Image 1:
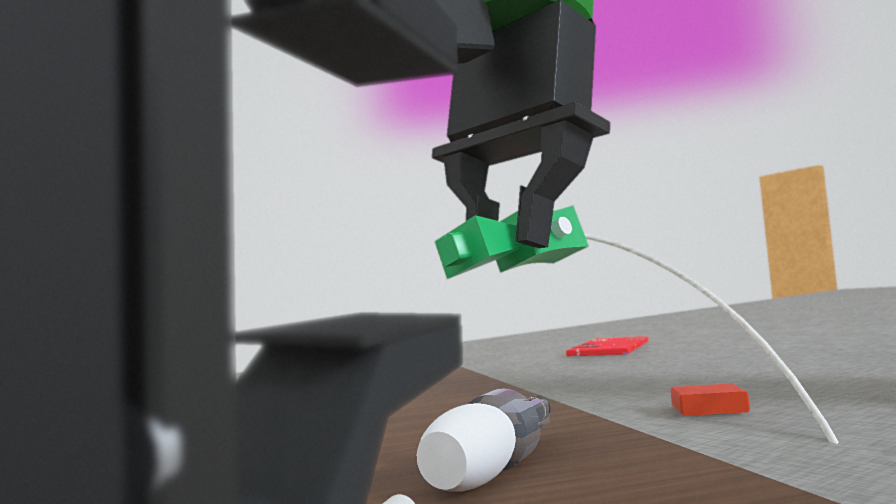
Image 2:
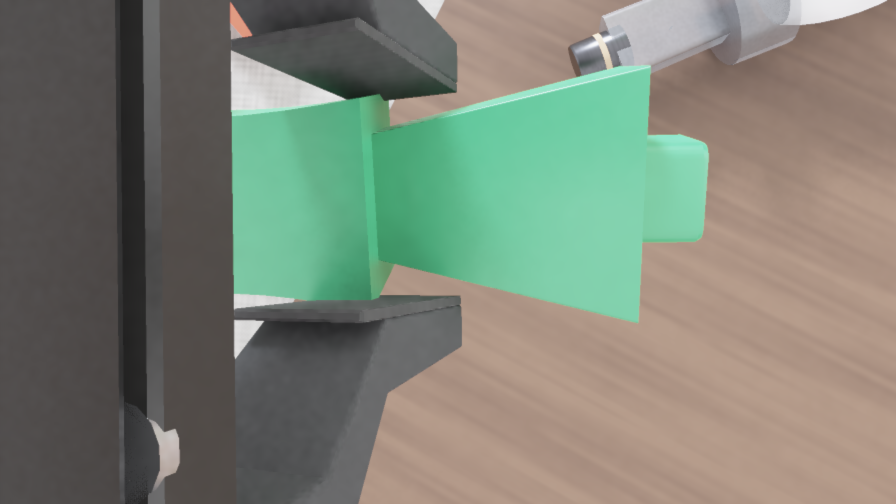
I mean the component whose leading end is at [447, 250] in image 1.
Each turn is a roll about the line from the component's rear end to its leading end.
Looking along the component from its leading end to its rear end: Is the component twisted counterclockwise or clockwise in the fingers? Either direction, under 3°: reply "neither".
counterclockwise
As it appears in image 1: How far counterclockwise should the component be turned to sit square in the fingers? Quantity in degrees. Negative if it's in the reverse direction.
-16
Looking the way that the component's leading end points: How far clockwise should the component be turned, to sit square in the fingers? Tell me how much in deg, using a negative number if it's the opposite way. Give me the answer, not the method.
-16
